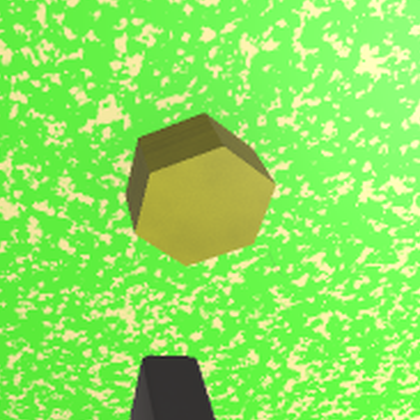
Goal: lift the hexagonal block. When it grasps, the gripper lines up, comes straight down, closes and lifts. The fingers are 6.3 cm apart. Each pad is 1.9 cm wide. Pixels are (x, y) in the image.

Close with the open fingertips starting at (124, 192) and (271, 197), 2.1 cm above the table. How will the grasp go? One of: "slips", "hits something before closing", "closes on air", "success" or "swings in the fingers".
success
